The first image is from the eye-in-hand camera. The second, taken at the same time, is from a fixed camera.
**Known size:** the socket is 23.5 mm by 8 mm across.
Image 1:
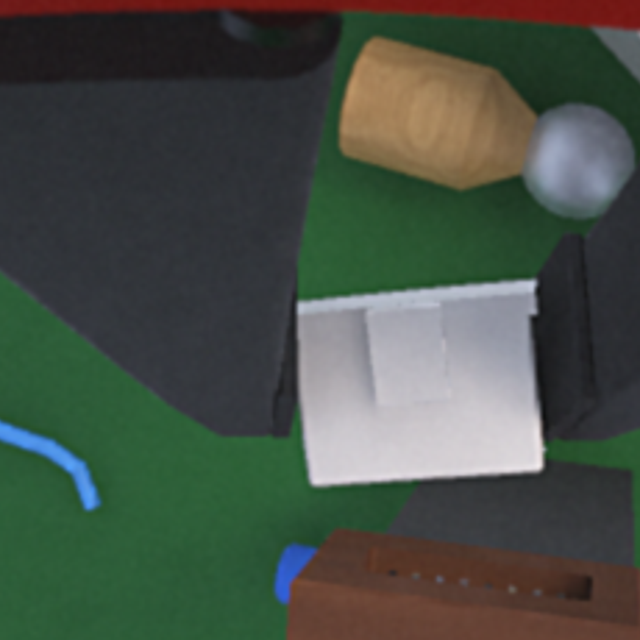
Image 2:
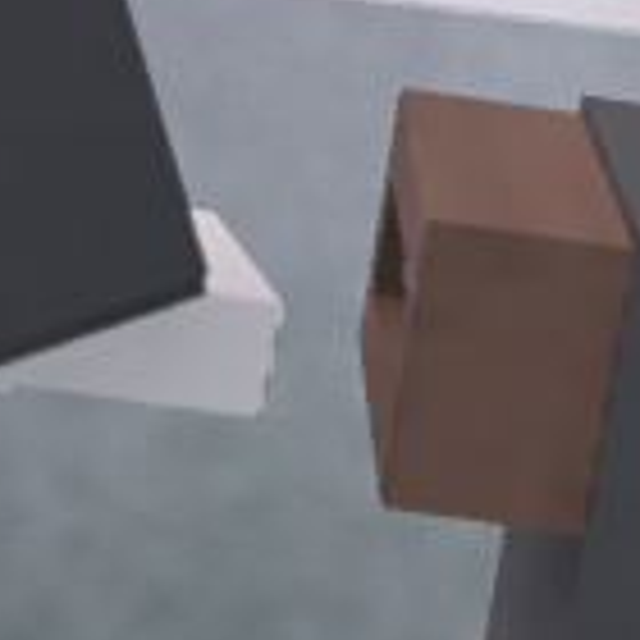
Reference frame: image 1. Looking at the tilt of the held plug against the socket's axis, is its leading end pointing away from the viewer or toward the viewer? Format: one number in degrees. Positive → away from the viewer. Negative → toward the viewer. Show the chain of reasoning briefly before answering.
If it were straight, the held plug would be seen about 76° from end-on
It's seen about 74° from end-on
Its back end leans 76 - 74 = 2° toward the viewer, so its leading end points away from the viewer
Answer: 2

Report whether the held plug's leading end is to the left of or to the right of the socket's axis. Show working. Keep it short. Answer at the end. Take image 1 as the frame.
Leading end at [428, 468], socket at [476, 572]
Gap along the axis ≈ 9.7 mm
Pushed straight in, it lands at [420, 560]
Its miss has a component of 56.5 px to the left
Scale that way ≈ 9.85 px/mm
Offset = 56.5 / 9.85 = 5.7 mm
Answer: Left

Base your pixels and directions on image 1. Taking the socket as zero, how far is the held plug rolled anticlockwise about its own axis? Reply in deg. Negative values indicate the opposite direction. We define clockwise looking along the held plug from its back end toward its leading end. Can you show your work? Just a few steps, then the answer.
Across its leading end, its midline runs from [316, 475] to [543, 460]
Matched to the socket, that would run from [317, 474] to [543, 462]
So it's rolled about 3° anticlockwise
Answer: 3

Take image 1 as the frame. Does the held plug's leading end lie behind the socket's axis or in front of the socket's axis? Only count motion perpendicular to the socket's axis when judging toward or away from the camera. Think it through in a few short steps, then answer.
Image 1: leading end at [428, 468], socket at [476, 572]
Image 2: leading end at [237, 312], socket at [389, 284]
Let g be the gap along the axis, d the offset away from image 1's camera, and s the offset to the right in image 1
s ≈ -5.7 mm
In image 1 it looks 9.9 mm out along the axis: 0.95 g + 0.33 d + 0.01 s = 9.9
In image 2 it looks 3.1 mm across the axis (down is positive): 0.99 d - 0.16 s = 3.1
Solving: g = 9.7 mm, d = 2.2 mm
Answer: Behind

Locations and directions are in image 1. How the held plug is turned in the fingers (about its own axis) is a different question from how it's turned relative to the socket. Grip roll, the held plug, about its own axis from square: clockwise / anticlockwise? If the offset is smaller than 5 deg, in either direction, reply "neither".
Clockwise

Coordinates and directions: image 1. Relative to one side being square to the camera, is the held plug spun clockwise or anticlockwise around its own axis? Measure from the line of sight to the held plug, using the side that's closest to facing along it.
Clockwise

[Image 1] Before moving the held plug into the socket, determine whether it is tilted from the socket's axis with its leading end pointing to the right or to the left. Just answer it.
Right

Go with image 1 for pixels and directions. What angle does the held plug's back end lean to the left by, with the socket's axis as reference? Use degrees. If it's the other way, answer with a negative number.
10

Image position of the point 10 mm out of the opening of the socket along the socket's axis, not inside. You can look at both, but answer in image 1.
[485, 476]

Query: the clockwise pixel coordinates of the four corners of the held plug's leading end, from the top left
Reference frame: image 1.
[323, 465], [543, 450], [542, 471], [309, 487]

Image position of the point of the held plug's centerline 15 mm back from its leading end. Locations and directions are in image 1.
[410, 320]

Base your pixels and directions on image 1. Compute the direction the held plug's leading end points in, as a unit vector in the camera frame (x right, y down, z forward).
[0.16, 0.92, 0.35]

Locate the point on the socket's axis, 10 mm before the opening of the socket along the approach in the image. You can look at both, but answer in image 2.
[236, 262]

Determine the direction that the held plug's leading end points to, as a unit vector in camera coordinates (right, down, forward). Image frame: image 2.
[0.95, 0.17, 0.25]

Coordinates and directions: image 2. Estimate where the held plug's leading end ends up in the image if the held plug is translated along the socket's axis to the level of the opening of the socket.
[390, 334]

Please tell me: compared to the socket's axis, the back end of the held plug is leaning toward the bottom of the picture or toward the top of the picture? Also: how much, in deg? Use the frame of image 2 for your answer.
Up, 1 deg

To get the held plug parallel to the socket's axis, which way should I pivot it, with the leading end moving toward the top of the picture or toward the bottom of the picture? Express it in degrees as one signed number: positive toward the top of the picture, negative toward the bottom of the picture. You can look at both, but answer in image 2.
1
